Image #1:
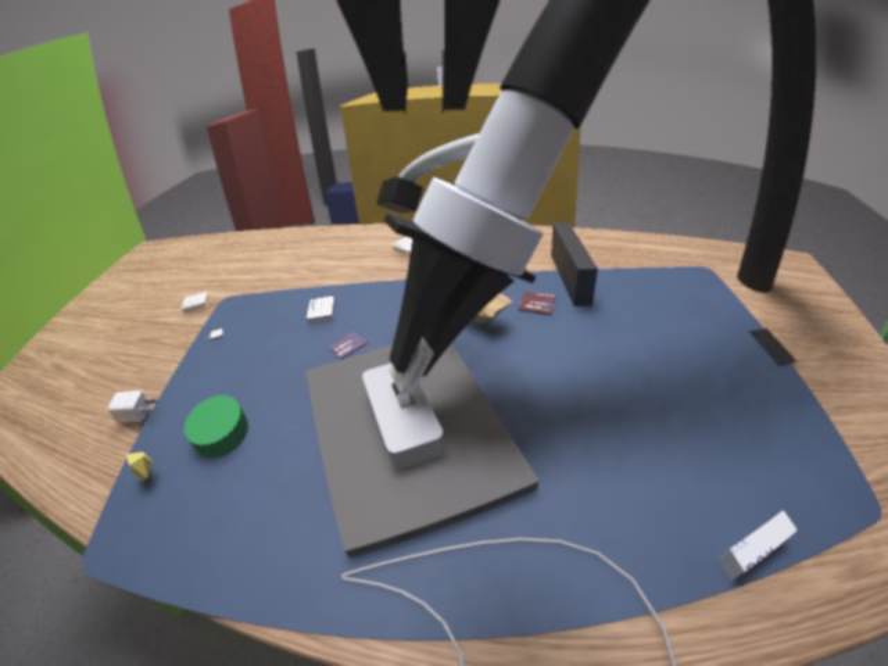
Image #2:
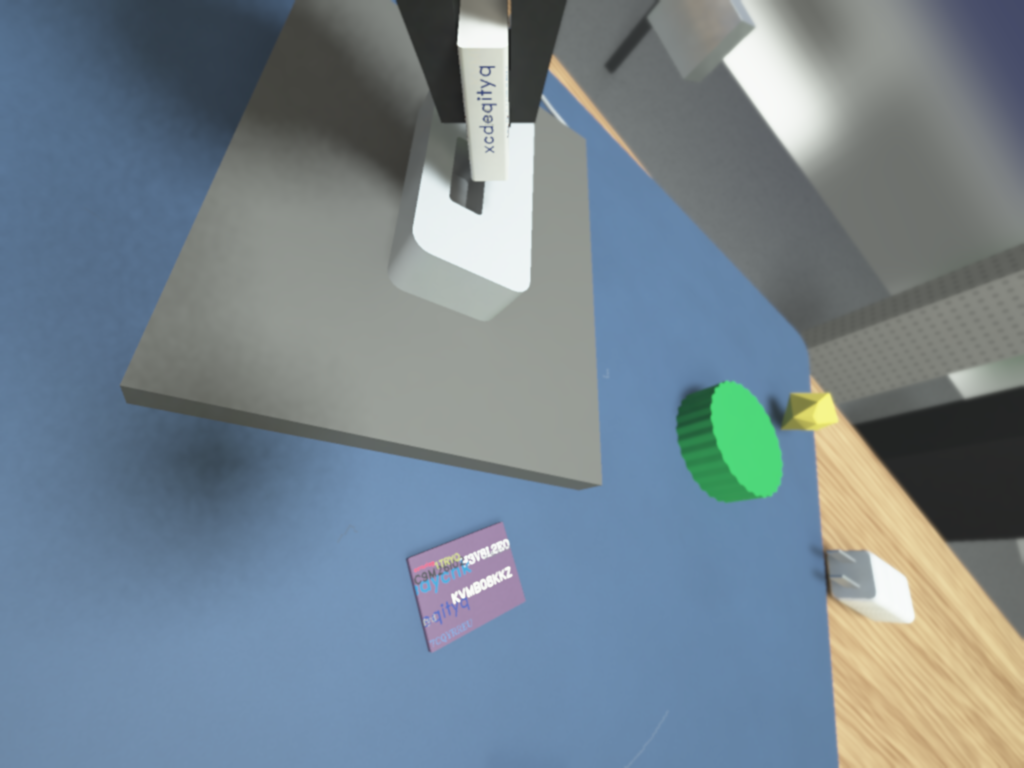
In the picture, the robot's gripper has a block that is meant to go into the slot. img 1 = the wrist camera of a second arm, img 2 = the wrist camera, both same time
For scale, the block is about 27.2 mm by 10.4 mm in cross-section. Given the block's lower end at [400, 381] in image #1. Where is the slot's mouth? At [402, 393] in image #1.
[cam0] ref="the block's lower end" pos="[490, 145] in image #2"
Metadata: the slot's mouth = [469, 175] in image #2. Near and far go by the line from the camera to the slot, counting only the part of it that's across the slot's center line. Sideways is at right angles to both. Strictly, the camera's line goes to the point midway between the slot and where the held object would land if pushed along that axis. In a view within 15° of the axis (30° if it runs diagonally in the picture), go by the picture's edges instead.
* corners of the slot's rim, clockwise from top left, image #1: [390, 383], [404, 379], [416, 404], [400, 409]
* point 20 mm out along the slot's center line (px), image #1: [398, 374]
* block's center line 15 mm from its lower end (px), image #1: [408, 364]
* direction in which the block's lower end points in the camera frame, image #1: [-0.43, 0.83, 0.34]
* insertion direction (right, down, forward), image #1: [0.07, 0.78, 0.62]
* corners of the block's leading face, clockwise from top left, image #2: [474, 112], [508, 112], [508, 180], [471, 180]
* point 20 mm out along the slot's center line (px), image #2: [504, 125]
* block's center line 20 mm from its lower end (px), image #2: [487, 75]
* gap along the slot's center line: 12 mm
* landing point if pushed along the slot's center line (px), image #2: [470, 175]
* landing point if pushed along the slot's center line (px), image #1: [402, 394]

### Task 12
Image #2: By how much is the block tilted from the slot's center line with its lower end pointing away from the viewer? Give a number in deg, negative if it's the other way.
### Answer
+15

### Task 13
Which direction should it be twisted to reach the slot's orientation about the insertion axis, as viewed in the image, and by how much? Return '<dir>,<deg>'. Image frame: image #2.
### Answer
clockwise,3

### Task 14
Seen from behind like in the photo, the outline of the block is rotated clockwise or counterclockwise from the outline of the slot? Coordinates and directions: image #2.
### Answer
counterclockwise

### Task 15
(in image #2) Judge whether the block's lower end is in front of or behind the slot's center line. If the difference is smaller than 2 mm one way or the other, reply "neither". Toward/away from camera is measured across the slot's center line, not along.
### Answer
neither

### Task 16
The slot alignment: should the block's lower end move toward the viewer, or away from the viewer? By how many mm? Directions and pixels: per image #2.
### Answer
0 mm

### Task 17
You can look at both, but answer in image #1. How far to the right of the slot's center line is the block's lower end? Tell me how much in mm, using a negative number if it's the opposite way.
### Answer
0

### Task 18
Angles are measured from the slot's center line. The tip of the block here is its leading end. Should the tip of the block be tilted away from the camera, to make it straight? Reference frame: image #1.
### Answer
Yes
